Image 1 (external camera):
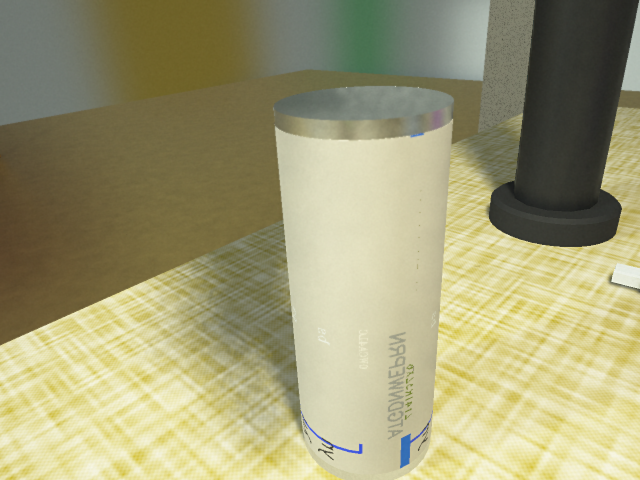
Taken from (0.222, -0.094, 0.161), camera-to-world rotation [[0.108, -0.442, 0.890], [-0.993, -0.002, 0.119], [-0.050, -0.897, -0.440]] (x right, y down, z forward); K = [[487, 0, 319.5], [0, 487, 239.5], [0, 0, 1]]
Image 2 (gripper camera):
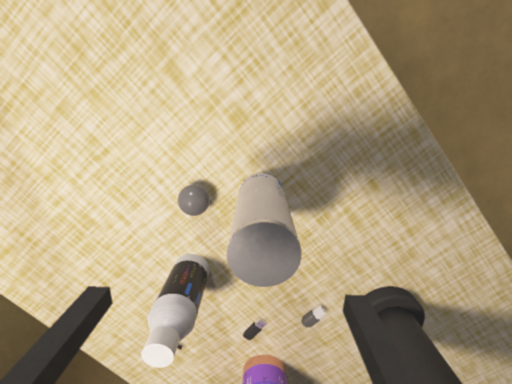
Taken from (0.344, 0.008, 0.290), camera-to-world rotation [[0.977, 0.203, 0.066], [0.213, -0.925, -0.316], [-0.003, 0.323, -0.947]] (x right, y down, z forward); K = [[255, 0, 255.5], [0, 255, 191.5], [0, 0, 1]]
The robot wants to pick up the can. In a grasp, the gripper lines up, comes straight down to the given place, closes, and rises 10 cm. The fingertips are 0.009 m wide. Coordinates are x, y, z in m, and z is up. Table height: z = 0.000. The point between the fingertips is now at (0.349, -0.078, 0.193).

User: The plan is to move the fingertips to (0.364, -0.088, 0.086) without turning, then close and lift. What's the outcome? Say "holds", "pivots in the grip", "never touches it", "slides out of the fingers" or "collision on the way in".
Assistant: holds

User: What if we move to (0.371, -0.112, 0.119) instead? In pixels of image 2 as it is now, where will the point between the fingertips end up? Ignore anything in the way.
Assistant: (258, 269)

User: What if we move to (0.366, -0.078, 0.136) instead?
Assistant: (260, 241)

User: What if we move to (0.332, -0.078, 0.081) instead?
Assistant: (222, 202)

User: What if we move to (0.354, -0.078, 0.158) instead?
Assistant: (241, 256)

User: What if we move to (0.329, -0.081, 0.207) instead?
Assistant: (175, 317)

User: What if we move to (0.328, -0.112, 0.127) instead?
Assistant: (201, 265)

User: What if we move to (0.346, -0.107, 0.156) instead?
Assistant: (220, 291)
